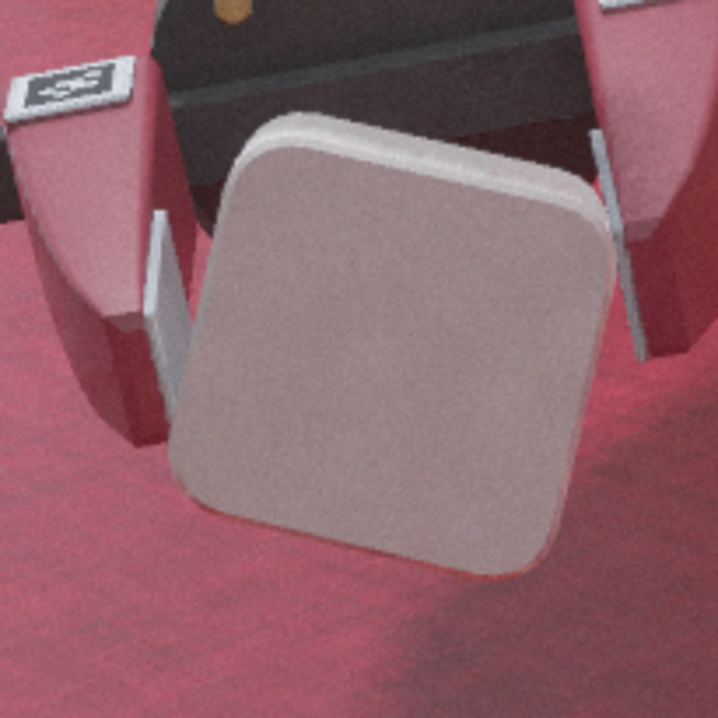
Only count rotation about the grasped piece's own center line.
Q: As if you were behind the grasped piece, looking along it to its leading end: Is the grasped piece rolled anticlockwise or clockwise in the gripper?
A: Anticlockwise
